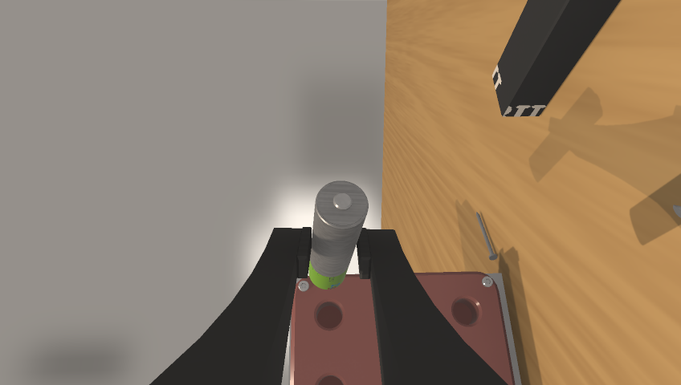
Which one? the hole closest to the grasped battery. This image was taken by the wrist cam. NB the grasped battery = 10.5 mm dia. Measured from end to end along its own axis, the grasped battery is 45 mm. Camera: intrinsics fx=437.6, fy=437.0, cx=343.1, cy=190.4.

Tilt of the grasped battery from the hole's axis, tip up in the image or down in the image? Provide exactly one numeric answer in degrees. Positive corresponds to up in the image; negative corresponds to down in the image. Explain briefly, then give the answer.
Tip at (327, 271)
30 mm back along its center line: (336, 230)
If it were straight, that would be at (325, 238)
The difference has a component of 7.9 px up in the image
At about 4.29 px/mm, that's 7.9 / 4.29 = 1.8 mm
Its rear end leans asin(1.8 / 30) = 3° that way, so its tip points down in the image
So: -3
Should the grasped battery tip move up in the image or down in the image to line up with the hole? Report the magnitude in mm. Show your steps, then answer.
Tip at (327, 271), hole at (329, 314)
Gap along the axis ≈ 76.4 mm
Pushed straight in, it lands at (328, 313)
Its miss has a component of 0.6 px up in the image
Scale that way ≈ 2.32 px/mm
Offset = 0.6 / 2.32 = 0.3 mm
So: 0.3 mm down
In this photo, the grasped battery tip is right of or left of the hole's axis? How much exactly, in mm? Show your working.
Tip at (327, 271), hole at (329, 314)
Gap along the axis ≈ 76.4 mm
Pushed straight in, it lands at (328, 313)
Its miss has a component of 0.7 px left
Scale that way ≈ 2.26 px/mm
Offset = 0.7 / 2.26 = 0.3 mm
So: 0.3 mm left
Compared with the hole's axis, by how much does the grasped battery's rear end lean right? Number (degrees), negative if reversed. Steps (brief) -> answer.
Tip at (327, 271)
30 mm back along its center line: (336, 230)
If it were straight, that would be at (325, 238)
The difference has a component of 10.1 px right
At about 4.51 px/mm, that's 10.1 / 4.51 = 2.2 mm
Its rear end leans asin(2.2 / 30) = 4° that way, so its tip points left
So: 4
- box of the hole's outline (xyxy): [316, 301, 342, 328]
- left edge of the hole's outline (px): (316, 314)
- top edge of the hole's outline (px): (329, 301)
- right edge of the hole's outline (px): (342, 314)
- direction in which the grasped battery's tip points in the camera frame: [-0.10, 0.47, 0.88]
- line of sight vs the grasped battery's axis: 18 degrees
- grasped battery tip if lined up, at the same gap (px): (328, 272)
